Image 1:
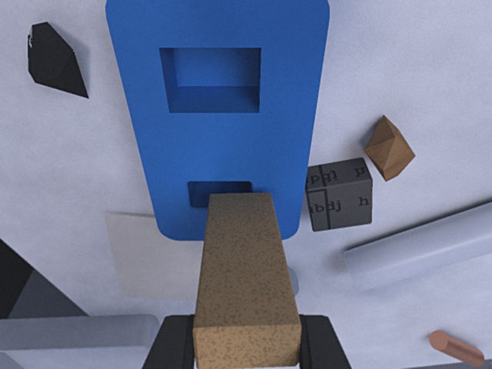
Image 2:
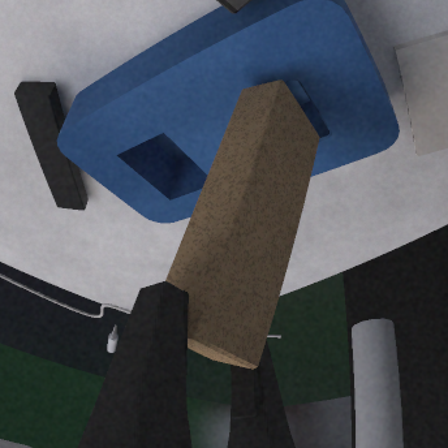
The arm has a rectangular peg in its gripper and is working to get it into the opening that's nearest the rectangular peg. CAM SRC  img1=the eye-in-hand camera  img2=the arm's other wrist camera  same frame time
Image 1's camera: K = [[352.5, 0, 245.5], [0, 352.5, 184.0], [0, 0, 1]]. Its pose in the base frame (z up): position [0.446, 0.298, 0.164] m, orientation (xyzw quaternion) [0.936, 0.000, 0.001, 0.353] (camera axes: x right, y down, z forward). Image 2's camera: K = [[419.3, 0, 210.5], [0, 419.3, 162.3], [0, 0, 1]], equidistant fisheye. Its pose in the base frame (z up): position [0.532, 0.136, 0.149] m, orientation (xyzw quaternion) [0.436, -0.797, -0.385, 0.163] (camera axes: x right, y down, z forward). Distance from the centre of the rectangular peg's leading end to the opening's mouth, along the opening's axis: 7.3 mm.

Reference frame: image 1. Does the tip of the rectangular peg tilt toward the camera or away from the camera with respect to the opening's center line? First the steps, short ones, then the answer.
If it were straight, the rectangular peg would be seen about 45° from end-on
It's seen about 29° from end-on
Its back end leans 45 - 29 = 16° toward the camera, so its tip points away from the camera
=> Away

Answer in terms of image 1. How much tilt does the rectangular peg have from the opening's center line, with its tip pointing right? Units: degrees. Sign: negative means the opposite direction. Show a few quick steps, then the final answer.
Tip at (240, 207)
50 mm back along its center line: (243, 275)
If it were straight, that would be at (239, 301)
The difference has a component of 2.4 px right
At about 2.73 px/mm, that's 2.4 / 2.73 = 0.9 mm
Its back end leans asin(0.9 / 50) = 1° that way, so its tip points left
=> -1

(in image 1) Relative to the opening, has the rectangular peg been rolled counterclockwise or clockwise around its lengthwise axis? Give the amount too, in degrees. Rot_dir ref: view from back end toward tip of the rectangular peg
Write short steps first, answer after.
Across its tip, its midline runs from (212, 208) to (268, 206)
Matched to the opening, that would run from (212, 208) to (268, 206)
So it's rolled about 0°
=> 0°
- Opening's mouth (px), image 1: (219, 196)
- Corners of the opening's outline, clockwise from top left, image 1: (186, 182), (251, 182), (251, 208), (190, 208)
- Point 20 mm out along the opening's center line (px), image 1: (217, 226)
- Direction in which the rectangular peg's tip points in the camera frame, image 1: [-0.04, -0.42, 0.91]
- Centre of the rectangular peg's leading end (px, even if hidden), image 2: (282, 112)
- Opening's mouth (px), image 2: (293, 118)
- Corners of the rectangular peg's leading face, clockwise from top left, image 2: (245, 89), (282, 80), (317, 135), (283, 140)
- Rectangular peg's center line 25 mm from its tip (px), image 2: (264, 172)
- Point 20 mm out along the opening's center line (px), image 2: (296, 158)
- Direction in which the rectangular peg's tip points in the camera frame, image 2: [0.32, -0.80, 0.51]
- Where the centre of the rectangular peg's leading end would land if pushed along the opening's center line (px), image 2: (281, 98)
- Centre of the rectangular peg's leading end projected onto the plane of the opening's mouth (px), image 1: (240, 197)
